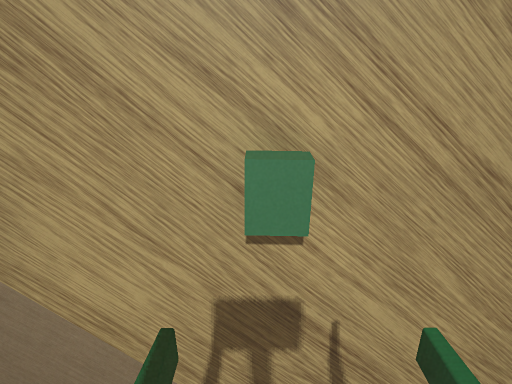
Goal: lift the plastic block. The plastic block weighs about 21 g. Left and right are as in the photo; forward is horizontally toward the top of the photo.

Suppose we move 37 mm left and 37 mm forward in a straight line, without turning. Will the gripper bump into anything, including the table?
No
